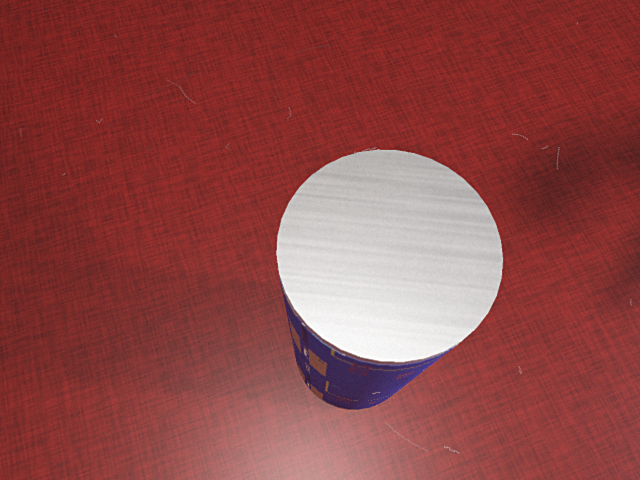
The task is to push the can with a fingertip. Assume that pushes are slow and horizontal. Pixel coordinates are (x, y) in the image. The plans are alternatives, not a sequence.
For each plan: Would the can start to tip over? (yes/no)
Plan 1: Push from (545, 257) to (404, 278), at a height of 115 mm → yes
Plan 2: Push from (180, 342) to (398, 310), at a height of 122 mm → yes
